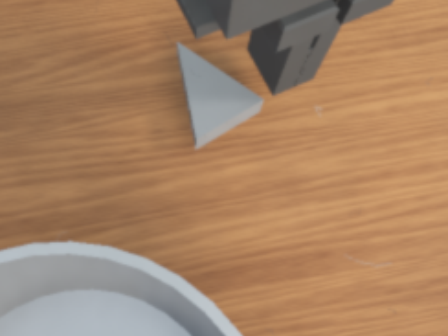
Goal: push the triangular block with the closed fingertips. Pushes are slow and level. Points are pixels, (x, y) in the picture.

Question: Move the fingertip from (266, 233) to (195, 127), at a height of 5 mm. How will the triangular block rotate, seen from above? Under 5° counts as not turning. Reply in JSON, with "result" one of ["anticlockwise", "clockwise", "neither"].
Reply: {"result": "clockwise"}
